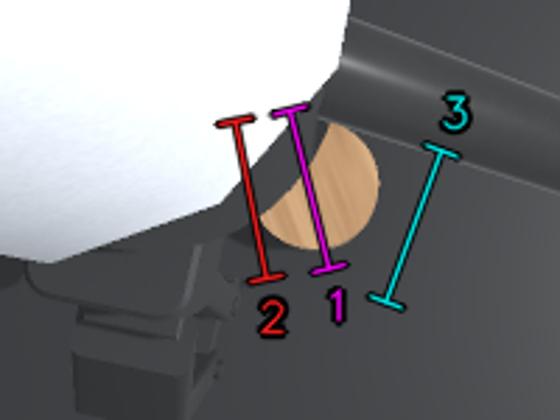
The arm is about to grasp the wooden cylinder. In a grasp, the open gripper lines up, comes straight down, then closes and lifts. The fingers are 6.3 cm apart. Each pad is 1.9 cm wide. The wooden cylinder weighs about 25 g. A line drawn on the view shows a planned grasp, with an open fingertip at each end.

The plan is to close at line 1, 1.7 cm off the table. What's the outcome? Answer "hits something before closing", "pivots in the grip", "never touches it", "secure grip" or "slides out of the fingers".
secure grip
